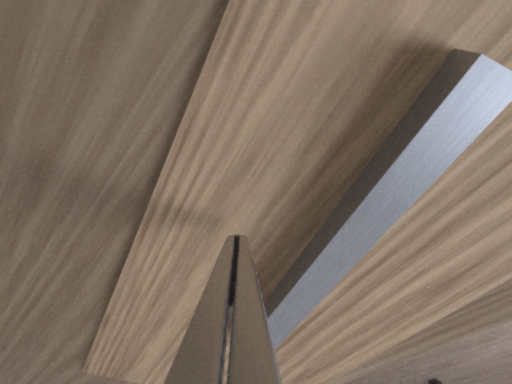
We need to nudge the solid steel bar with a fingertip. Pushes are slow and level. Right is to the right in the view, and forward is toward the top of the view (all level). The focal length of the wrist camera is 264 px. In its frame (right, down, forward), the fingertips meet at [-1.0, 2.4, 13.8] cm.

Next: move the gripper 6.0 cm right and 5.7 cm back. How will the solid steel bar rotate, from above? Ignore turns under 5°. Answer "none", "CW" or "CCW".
CCW

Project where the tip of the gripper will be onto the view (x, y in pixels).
[333, 302]

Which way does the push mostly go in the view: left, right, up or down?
right

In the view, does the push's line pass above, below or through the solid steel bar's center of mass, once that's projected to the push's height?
Below it
